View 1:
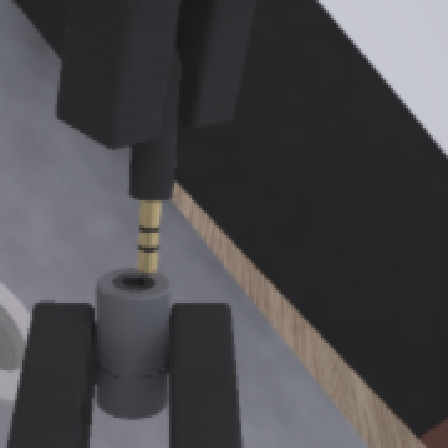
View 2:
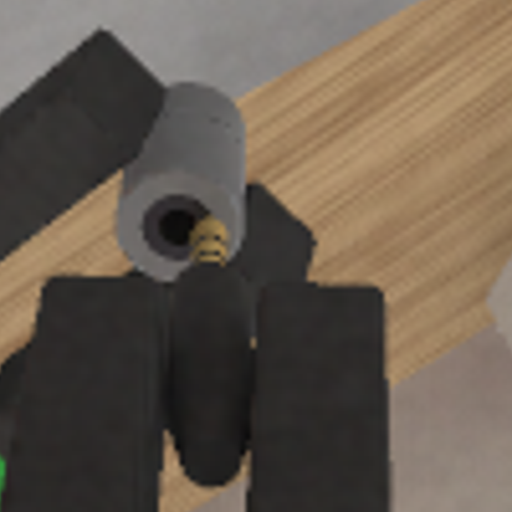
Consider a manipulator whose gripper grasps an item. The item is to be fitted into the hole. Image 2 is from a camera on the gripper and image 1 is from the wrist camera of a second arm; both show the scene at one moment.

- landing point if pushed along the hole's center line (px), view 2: [210, 227]
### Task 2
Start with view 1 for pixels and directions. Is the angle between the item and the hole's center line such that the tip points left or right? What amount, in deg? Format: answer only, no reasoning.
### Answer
1° left
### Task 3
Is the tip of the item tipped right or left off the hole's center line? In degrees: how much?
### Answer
1° left
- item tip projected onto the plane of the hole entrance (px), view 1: [147, 277]
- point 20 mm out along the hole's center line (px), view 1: [136, 170]
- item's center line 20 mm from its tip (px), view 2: [210, 326]
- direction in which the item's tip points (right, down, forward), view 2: [-0.03, -0.32, 0.95]
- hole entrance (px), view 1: [134, 282]
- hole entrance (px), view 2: [178, 227]
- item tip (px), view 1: [147, 271]
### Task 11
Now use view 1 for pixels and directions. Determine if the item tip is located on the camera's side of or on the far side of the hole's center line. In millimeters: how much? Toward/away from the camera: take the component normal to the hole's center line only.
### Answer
2.4 mm to the far side
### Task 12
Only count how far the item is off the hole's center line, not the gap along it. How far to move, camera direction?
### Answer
2.4 mm toward the camera.
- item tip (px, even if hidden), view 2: [210, 231]
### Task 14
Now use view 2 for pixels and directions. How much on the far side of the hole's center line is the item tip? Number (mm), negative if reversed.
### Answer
-0.4
